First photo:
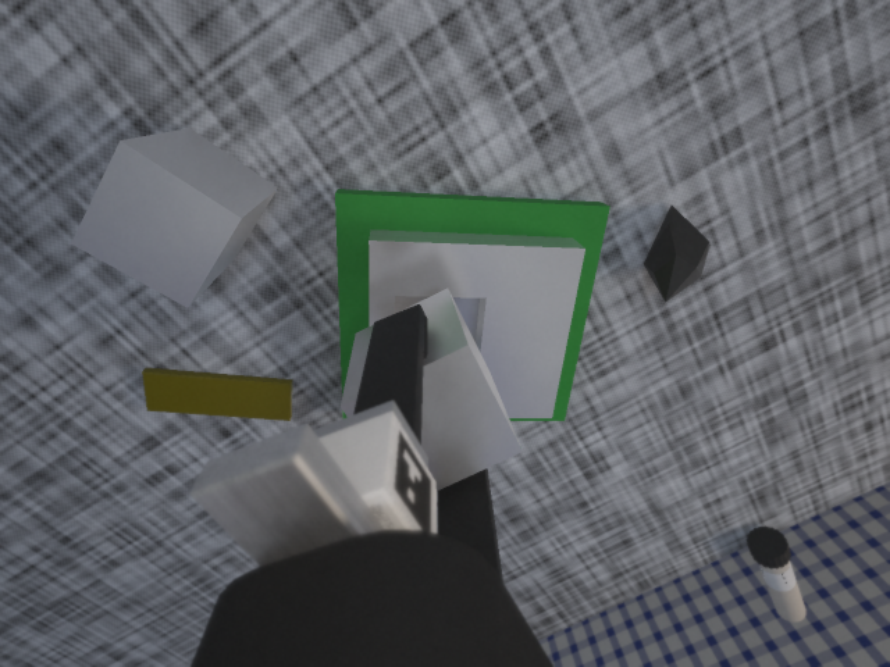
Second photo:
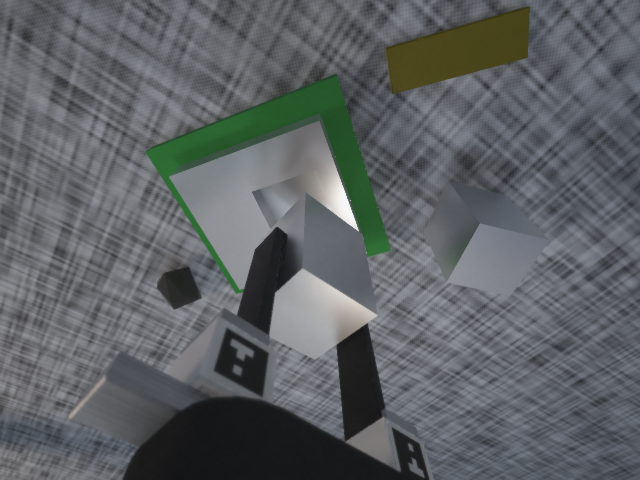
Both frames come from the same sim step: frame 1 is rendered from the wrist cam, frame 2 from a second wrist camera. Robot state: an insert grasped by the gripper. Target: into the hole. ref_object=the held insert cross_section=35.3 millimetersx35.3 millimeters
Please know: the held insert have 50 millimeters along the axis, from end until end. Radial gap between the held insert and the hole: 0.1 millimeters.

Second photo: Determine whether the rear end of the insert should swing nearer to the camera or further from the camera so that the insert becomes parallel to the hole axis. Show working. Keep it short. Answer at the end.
If it were straight, the insert would be seen about 32° from end-on
It's seen about 37° from end-on
Its rear end leans 37 - 32 = 5° further from the camera, so its leading end points nearer to the camera
Final answer: Nearer
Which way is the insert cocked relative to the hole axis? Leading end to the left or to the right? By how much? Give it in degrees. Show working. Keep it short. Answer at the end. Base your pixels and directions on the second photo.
Leading end at (310, 237)
50 mm back along its center line: (309, 319)
If it were straight, that would be at (304, 311)
The difference has a component of 6.2 px to the right
At about 2.75 px/mm, that's 6.2 / 2.75 = 2.3 mm
Its rear end leans asin(2.3 / 50) = 3° that way, so its leading end points to the left
Final answer: Left, 3°
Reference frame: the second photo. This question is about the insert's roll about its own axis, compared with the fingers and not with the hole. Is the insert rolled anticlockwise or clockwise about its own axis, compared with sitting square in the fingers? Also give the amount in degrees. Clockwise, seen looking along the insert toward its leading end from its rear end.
Anticlockwise, 2°
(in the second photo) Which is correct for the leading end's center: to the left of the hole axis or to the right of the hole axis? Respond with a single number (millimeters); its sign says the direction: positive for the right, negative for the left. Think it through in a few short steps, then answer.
Leading end at (310, 237), hole at (296, 210)
Gap along the axis ≈ 22.7 mm
Pushed straight in, it lands at (312, 215)
Its miss has a component of 16.7 px to the right
Scale that way ≈ 1.88 px/mm
Offset = 16.7 / 1.88 = 8.9 mm
Final answer: 8.9
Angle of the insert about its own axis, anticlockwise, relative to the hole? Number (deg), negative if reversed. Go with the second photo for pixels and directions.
29
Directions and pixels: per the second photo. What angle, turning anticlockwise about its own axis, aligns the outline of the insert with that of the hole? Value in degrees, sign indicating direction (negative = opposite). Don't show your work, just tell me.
-29
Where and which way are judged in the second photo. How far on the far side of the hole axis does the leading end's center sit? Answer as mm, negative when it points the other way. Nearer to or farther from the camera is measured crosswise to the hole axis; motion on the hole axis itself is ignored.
1.7
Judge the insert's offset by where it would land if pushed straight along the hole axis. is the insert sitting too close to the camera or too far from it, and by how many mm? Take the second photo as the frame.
too far from the camera, 1.7 mm
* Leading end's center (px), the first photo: (424, 352)
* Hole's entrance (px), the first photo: (438, 338)
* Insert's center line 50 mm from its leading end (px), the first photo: (435, 429)
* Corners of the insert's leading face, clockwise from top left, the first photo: (355, 333), (447, 287), (489, 370), (403, 411)
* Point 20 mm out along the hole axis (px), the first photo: (442, 363)
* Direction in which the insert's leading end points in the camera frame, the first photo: [-0.09, -0.36, 0.93]
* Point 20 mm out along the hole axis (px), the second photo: (293, 229)
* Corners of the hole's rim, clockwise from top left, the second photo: (251, 191), (316, 169), (338, 228), (279, 246)
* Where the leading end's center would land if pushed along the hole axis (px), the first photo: (421, 325)
